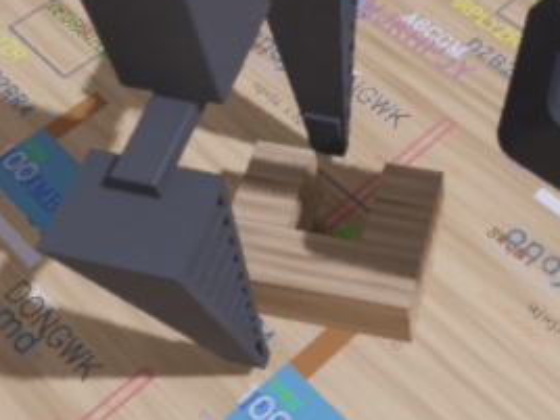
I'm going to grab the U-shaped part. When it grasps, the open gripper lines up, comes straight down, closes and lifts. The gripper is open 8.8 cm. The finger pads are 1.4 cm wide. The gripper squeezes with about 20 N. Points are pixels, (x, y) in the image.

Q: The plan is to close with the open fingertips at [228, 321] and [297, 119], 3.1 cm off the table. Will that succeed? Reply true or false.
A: false
